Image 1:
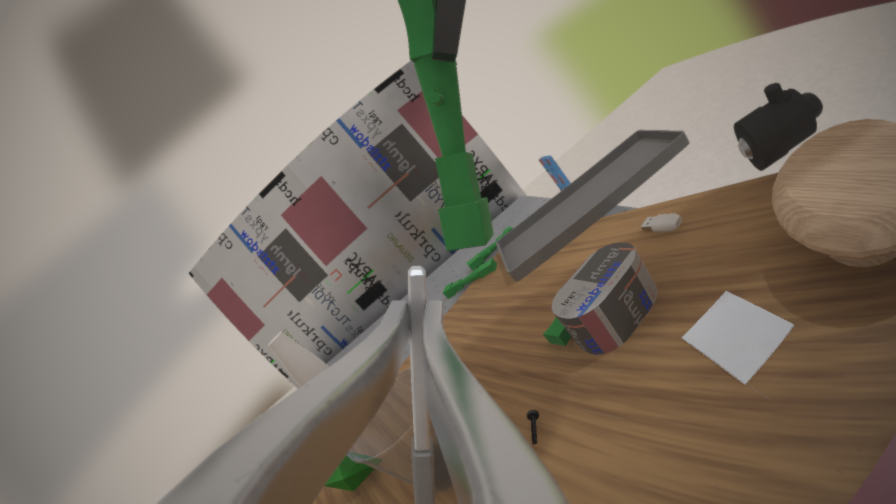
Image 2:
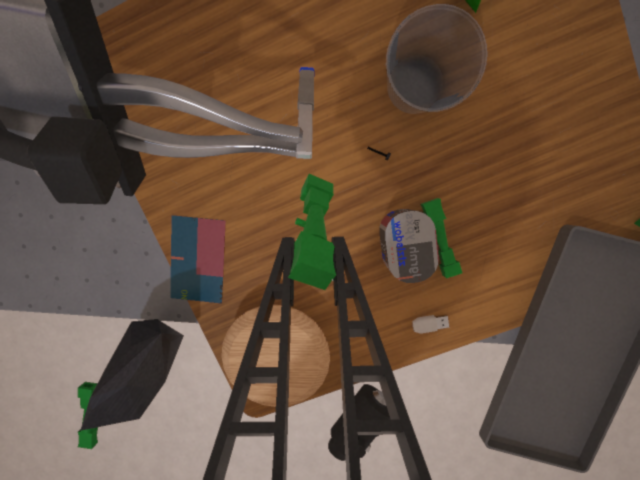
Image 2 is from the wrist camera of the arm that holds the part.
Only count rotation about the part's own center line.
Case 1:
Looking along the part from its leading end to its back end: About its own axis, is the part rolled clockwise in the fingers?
no

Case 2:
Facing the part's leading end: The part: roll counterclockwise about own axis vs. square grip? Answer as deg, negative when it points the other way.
24.7
